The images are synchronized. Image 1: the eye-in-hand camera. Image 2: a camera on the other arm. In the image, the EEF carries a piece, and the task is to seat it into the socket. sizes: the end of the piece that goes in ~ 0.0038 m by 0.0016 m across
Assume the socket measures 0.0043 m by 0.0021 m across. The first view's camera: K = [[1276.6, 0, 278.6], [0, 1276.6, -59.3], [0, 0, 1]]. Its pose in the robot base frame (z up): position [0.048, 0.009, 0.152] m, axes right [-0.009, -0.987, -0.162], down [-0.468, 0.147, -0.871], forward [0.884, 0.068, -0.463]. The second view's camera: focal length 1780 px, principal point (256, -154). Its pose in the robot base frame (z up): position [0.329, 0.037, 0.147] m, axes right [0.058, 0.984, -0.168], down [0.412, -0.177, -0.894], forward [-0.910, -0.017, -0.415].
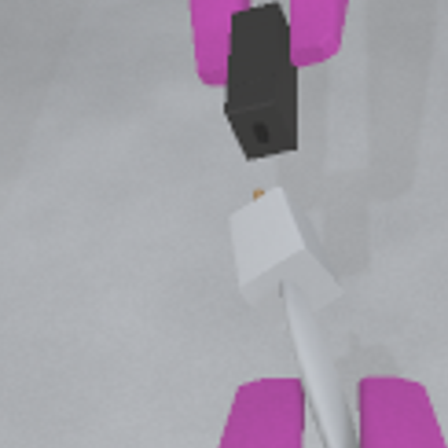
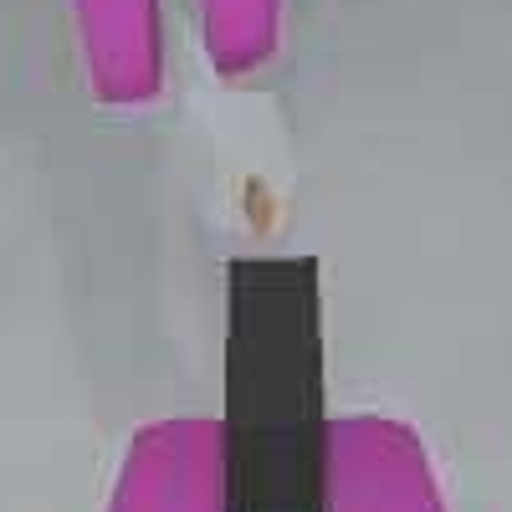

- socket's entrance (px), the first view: (261, 133)
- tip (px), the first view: (262, 197)
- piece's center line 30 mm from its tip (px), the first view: (315, 365)
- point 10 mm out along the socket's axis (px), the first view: (259, 182)
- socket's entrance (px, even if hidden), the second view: (273, 303)
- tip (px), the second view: (264, 217)
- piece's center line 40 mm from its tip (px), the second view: (179, 47)
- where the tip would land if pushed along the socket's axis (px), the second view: (264, 296)
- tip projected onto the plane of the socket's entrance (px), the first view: (264, 127)
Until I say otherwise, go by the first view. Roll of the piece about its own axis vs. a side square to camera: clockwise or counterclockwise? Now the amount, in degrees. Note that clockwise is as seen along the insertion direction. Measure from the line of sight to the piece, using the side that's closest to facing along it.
Hard to tell from this view: somewhere between 16 deg clockwise and 29 deg counterclockwise. I'd look again from closer, or from another side.
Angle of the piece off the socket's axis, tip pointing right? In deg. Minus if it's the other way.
-13
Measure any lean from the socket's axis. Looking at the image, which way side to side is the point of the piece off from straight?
Left
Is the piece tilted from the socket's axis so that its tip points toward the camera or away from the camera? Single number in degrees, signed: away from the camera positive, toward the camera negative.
+5
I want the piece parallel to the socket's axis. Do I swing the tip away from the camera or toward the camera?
toward
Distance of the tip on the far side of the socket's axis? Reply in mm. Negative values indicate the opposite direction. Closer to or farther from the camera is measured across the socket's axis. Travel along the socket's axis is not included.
-1.0
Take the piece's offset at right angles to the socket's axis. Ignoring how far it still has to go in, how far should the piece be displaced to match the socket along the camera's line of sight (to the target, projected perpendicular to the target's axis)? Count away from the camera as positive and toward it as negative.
+1.0 mm
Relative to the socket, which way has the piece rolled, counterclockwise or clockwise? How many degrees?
Hard to tell from this view: probably between 0 deg and 32 deg counterclockwise. A closer look or another angle would help.
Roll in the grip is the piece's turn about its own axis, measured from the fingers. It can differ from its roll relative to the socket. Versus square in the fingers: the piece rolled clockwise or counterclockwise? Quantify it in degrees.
Hard to tell from this view: probably between 25 deg counterclockwise and 58 deg counterclockwise. A closer look or another angle would help.
